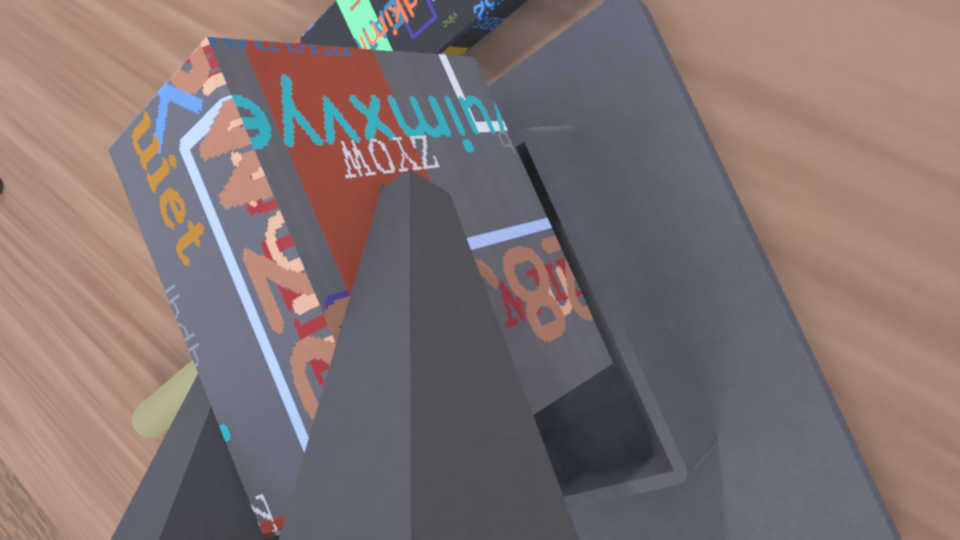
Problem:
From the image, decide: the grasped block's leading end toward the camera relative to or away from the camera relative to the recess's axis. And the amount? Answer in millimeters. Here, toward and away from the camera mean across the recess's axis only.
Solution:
Away, 2 mm
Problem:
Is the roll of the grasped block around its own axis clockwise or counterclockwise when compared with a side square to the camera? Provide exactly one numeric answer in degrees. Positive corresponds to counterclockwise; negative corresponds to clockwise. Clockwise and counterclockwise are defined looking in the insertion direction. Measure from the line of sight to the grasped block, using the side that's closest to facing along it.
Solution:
11.5
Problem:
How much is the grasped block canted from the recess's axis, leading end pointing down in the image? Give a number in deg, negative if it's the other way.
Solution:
0.0
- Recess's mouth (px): (530, 331)
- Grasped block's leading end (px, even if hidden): (487, 238)
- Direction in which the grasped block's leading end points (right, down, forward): [0.58, -0.18, 0.80]
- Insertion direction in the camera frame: [0.58, -0.18, 0.79]
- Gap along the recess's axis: 0 mm
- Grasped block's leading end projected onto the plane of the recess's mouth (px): (488, 238)
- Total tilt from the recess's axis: 0.2°
